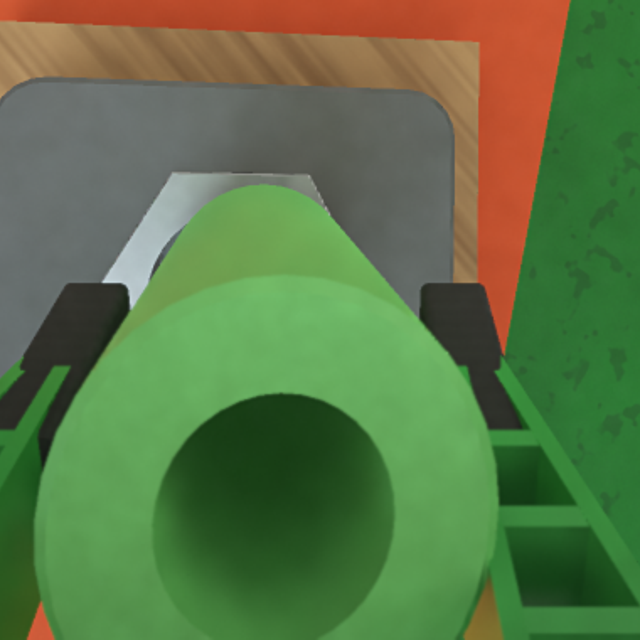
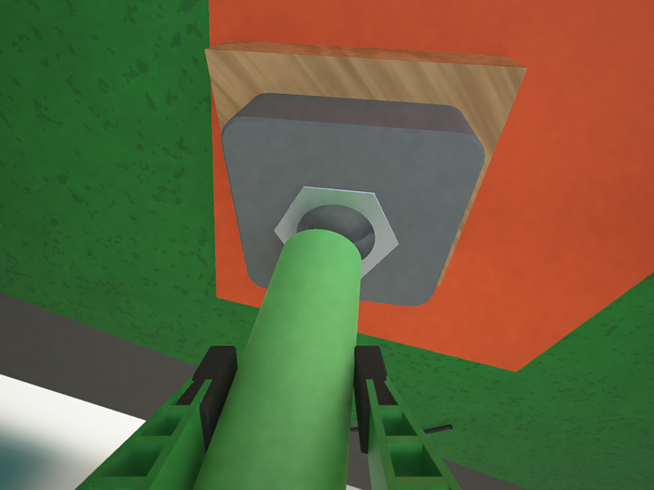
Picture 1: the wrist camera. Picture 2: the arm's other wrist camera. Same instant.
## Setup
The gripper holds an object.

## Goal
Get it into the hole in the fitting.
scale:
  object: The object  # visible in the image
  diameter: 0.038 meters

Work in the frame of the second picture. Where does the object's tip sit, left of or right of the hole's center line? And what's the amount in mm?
Left, 4.4 mm
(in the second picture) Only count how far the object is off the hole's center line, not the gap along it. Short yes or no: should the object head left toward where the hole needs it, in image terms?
No
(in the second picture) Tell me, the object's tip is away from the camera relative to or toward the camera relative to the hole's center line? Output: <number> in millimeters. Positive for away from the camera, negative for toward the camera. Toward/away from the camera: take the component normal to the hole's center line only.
+6.6
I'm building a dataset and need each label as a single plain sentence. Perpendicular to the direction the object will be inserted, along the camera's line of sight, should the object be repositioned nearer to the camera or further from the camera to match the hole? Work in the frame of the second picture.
It should be repositioned nearer to the camera.
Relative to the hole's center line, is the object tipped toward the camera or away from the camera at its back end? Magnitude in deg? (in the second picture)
0 degrees
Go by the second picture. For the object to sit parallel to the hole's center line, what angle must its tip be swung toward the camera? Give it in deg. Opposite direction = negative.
0
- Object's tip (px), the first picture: x=260, y=277
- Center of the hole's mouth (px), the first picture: x=235, y=295
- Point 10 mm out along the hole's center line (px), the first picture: x=234, y=306
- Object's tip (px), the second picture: x=321, y=261
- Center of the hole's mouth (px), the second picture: x=335, y=237
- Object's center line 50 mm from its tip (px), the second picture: x=300, y=359
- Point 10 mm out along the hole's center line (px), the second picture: x=332, y=251
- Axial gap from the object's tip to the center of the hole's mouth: 11.0 mm
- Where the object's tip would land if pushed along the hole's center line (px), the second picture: x=324, y=246
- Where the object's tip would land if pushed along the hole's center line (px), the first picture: x=260, y=267
